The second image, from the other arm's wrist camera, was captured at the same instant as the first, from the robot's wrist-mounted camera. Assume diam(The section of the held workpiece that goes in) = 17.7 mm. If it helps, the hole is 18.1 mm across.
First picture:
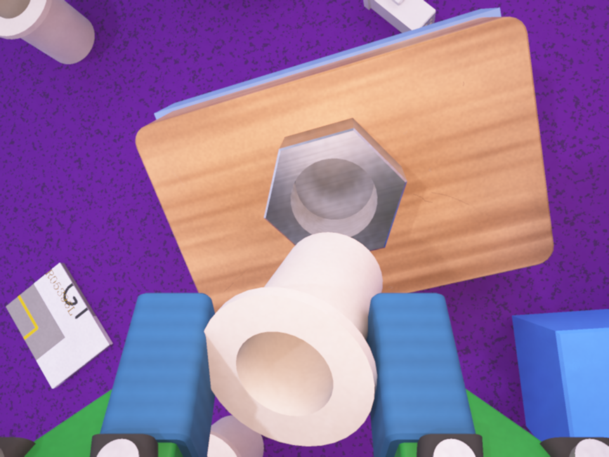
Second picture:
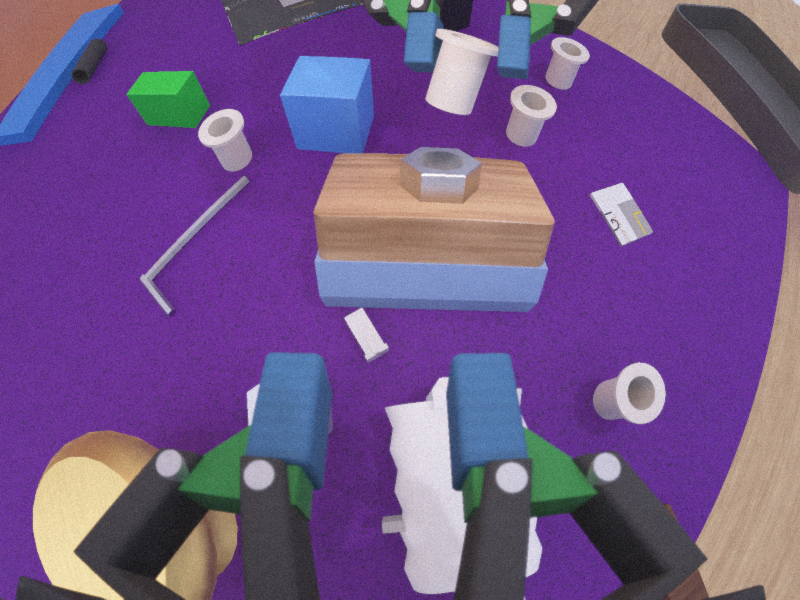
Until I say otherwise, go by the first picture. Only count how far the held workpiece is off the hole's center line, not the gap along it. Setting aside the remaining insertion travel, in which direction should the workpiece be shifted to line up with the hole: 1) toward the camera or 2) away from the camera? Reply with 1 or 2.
1
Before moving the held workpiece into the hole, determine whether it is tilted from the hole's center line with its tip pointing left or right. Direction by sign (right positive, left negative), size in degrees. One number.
+13
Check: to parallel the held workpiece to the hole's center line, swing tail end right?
yes
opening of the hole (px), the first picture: (333, 200)
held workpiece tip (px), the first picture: (332, 278)
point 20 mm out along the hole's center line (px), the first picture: (332, 239)
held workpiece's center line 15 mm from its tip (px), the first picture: (308, 325)
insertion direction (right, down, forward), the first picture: [0.06, -0.39, 0.92]
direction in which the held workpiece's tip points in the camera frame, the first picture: [0.29, -0.38, 0.88]
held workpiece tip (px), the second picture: (448, 104)
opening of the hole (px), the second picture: (441, 160)
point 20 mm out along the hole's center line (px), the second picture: (444, 110)
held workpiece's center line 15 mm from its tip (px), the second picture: (460, 68)
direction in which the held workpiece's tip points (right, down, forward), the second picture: [-0.24, 0.68, 0.70]
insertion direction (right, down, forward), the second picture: [-0.02, 0.74, 0.68]
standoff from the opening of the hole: 20.2 mm
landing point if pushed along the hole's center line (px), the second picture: (444, 153)
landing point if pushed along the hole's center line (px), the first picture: (334, 233)
